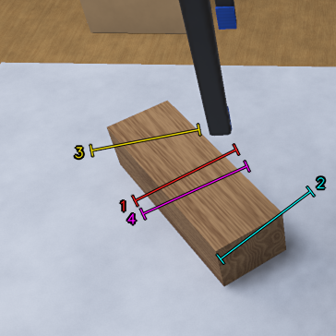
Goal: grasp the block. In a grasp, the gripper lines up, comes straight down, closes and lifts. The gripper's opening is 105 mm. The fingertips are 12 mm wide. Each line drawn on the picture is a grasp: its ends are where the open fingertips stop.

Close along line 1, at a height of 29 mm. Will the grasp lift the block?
Yes
